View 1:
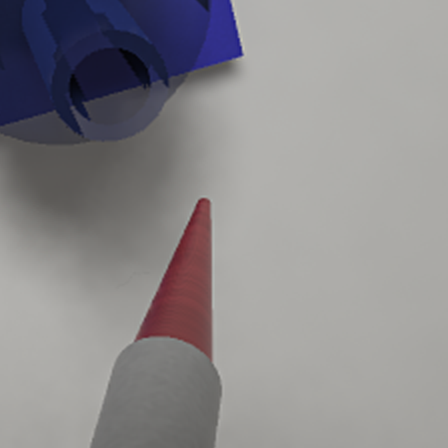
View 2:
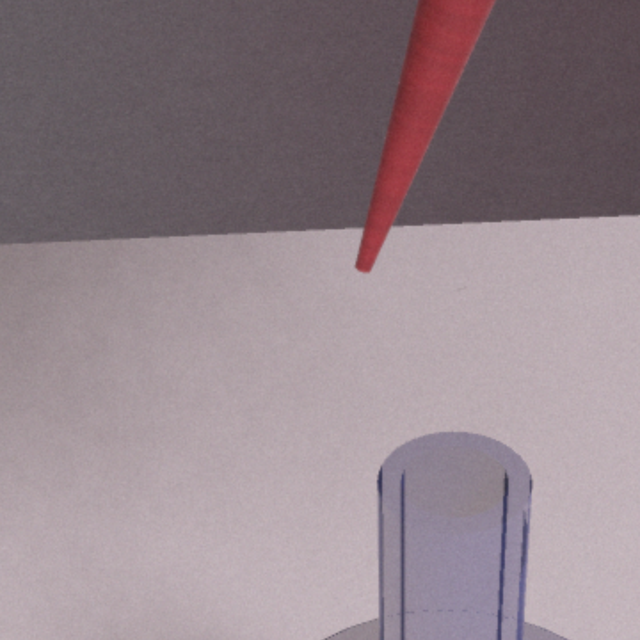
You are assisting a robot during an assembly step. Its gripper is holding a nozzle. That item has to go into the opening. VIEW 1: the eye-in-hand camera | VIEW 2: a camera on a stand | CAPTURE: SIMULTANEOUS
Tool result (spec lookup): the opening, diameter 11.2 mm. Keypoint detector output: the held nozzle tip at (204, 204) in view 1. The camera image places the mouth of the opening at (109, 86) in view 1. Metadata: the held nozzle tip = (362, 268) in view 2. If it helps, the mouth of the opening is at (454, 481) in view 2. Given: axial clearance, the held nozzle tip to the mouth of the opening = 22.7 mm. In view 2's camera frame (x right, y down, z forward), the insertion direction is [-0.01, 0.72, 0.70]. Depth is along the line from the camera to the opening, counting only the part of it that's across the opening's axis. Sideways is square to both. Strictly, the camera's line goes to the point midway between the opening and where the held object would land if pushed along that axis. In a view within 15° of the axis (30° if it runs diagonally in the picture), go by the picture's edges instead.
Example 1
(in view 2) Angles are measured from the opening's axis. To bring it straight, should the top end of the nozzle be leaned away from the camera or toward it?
Lean it 7.3 degrees toward the camera.
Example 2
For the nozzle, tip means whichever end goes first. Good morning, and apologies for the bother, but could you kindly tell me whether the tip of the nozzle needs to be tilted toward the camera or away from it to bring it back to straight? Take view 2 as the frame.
Away
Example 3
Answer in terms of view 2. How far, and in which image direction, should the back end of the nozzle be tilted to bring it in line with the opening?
17.8° to the left
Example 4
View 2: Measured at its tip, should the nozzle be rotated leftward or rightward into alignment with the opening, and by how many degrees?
Rightward, 17.8°
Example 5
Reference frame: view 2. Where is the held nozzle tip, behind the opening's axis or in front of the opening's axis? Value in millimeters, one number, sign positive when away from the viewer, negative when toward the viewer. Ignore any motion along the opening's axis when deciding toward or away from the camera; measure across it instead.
+6
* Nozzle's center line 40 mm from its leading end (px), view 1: (164, 390)
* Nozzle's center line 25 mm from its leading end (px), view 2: (443, 34)
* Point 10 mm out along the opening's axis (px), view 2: (456, 406)
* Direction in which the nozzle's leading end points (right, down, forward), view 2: [-0.31, 0.76, 0.57]
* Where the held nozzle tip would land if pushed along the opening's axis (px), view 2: (366, 445)
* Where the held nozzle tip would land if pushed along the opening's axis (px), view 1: (163, 138)
